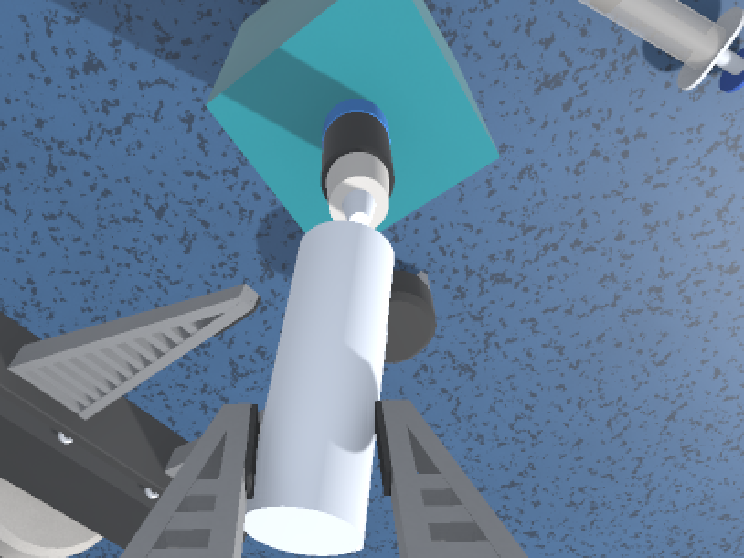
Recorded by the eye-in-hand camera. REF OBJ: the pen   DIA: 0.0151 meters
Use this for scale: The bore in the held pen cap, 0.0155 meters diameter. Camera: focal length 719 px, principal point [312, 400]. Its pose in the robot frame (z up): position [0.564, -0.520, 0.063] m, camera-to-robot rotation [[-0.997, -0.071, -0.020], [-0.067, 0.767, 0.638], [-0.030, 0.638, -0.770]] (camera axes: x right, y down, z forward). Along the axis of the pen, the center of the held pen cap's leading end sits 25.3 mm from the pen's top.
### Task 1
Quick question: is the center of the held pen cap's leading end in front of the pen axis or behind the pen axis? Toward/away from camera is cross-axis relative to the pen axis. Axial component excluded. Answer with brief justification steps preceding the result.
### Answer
Leading end at [346, 255], pen at [359, 221]
Gap along the axis ≈ 25.3 mm
Pushed straight on, it lands at [345, 197]
Its miss has a component of 24.6 px toward the viewer
Scale that way ≈ 4.36 px/mm
Offset = 24.6 / 4.36 = 5.6 mm
=> in front
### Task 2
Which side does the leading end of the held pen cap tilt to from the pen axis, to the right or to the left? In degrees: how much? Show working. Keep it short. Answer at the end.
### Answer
Leading end at [346, 255]
50 mm back along its center line: [306, 500]
If it were straight, that would be at [348, 437]
The difference has a component of 47.8 px to the left
At about 7.1 px/mm, that's 47.8 / 7.1 = 6.7 mm
Its back end leans asin(6.7 / 50) = 8° that way, so its leading end points to the right
=> right, 8°
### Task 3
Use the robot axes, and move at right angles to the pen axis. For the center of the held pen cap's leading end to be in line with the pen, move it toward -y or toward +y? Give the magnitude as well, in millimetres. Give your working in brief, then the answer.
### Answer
Move to the right ≈ 2.8 mm, along [-0.99, -0.13, 0.00]
Move away from the viewer ≈ 5.6 mm, along [-0.13, 0.99, 0.00]
y: 2.8 × -0.13 + 5.6 × 0.99 = 5.2 mm
=> +y, 5.2 mm
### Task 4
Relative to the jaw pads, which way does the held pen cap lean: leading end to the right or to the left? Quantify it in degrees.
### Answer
right, 9°
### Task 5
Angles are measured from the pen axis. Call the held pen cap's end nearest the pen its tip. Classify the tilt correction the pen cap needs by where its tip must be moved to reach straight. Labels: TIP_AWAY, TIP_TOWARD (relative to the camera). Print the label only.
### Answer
TIP_AWAY
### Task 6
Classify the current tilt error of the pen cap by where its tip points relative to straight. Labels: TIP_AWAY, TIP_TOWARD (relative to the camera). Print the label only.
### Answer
TIP_TOWARD
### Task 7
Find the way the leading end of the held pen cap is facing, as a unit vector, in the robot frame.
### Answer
[-0.09, -0.31, -0.94]
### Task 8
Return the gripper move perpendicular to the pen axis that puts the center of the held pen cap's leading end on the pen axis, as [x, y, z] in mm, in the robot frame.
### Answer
[-3.5, 5.2, 0.0]
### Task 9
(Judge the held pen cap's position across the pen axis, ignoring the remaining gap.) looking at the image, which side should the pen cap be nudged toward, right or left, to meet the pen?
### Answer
right
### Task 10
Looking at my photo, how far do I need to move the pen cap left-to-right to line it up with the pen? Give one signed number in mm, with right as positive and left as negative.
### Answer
+2.8 mm
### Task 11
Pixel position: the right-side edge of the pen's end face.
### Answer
[369, 221]
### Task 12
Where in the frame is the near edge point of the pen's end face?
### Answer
[359, 212]
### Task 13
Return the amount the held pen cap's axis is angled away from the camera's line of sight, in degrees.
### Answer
46°
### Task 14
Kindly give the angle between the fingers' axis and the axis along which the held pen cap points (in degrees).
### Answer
26°
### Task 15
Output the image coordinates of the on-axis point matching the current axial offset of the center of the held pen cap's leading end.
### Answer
[362, 281]
